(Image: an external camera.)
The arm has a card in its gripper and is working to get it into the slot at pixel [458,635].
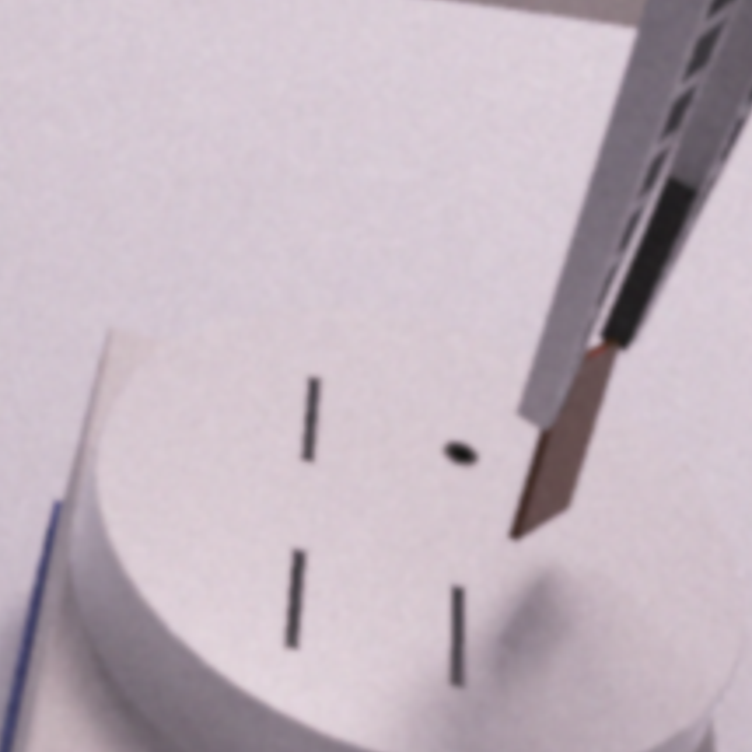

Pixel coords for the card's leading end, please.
(539, 523)
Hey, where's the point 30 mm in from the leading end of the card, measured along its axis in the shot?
(588, 361)
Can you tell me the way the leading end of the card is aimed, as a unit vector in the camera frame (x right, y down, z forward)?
[-0.24, 0.91, 0.35]
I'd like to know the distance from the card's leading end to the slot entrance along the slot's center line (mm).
12.0 mm
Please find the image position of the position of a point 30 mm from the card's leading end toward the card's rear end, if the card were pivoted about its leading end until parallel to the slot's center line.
(595, 390)
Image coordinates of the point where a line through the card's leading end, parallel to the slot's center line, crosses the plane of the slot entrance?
(517, 573)
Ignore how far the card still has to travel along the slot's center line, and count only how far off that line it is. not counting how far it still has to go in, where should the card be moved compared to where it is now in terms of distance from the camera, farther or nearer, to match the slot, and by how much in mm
nearer, 21.0 mm
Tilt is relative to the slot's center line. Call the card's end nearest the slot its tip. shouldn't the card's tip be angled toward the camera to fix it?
no
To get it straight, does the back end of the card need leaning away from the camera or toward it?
Toward the camera
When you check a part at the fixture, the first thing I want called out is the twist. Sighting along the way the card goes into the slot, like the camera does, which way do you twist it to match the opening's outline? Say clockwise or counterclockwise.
counterclockwise
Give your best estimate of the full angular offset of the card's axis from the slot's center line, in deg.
19°
